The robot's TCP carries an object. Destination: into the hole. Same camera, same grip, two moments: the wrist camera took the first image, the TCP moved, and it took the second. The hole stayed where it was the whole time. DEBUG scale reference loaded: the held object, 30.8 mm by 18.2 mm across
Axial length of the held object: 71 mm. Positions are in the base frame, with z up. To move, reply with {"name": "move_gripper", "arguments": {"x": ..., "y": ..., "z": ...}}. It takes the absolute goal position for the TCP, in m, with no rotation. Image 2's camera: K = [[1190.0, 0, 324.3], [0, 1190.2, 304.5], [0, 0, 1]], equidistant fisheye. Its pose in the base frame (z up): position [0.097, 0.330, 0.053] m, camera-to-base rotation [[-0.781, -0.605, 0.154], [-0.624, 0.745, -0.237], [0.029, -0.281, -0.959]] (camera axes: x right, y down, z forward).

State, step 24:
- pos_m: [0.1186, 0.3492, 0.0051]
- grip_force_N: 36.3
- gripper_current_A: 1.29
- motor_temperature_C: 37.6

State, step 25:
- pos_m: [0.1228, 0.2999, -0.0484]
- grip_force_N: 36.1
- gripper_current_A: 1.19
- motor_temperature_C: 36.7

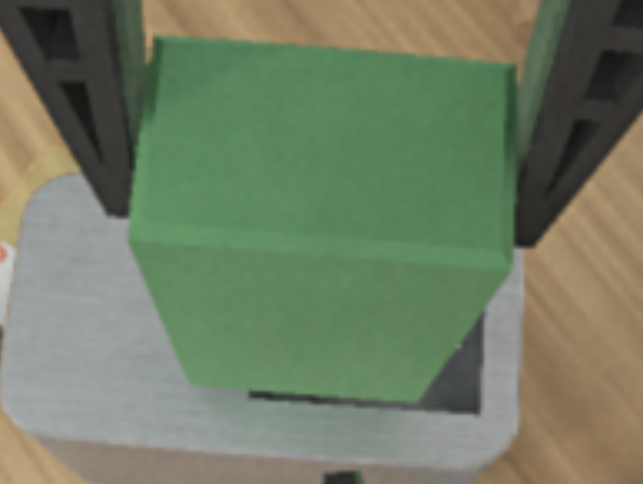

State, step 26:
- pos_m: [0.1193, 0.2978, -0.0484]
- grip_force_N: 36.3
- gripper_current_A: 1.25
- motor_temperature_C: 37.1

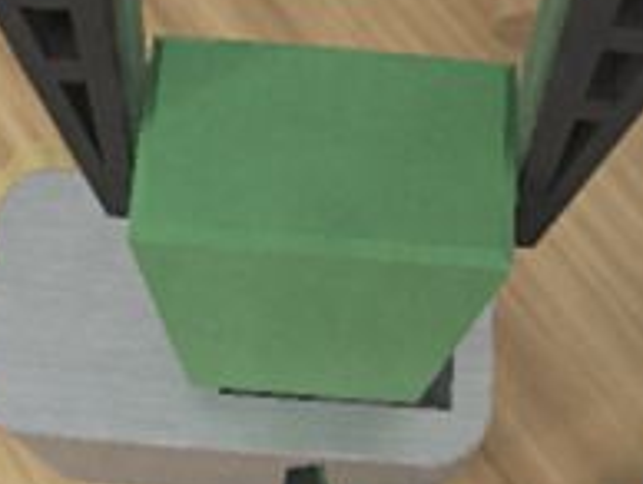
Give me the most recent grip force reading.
36.3 N

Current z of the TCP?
-0.0484 m

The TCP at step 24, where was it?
[0.1186, 0.3492, 0.0051]
